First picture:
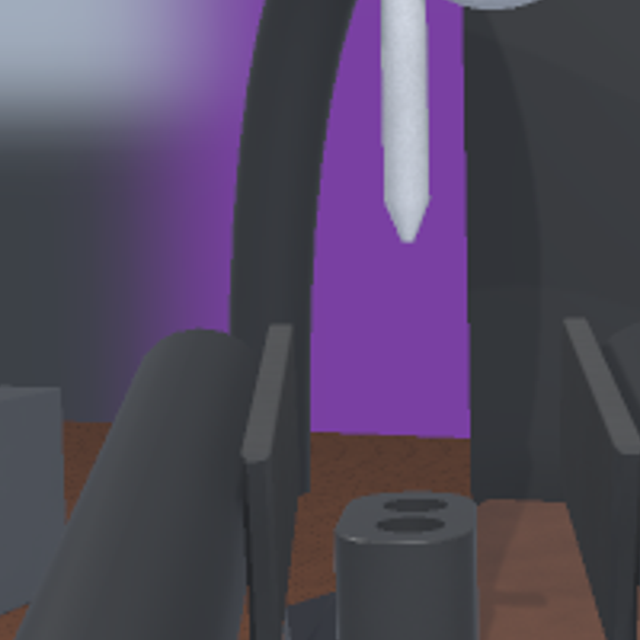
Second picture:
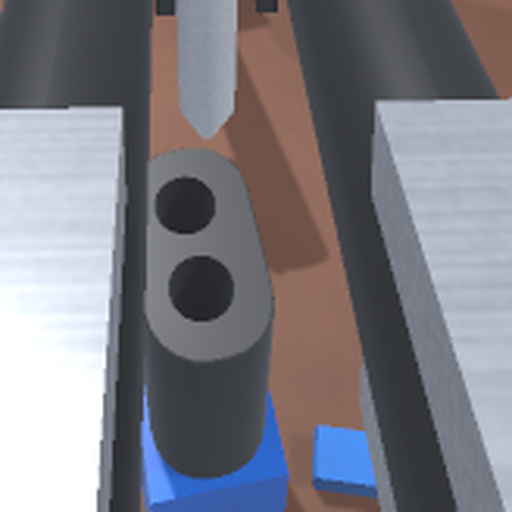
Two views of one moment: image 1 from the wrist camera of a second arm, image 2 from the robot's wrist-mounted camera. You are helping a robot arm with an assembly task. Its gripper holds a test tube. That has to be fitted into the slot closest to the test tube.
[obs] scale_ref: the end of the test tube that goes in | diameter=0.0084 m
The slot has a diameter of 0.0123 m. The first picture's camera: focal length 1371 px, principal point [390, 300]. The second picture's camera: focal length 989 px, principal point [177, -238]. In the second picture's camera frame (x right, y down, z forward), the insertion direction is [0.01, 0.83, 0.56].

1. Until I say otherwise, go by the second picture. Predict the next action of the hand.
Shift the test tube 1.7 mm to the far side. Then slide it straight in.
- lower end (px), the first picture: [407, 241]
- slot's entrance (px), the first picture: [415, 505]
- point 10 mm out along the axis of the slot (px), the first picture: [414, 451]
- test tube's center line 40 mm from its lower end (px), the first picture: [403, 23]
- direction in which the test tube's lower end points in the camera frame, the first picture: [0.02, 1.00, 0.06]
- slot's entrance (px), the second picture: [201, 287]
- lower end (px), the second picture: [206, 133]
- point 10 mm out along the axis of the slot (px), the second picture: [201, 258]
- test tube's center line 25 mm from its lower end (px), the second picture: [207, 24]
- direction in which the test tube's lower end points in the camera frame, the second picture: [0.02, 0.83, 0.56]
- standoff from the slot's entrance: 48.8 mm
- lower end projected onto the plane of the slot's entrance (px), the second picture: [205, 297]
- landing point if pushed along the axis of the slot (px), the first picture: [413, 503]
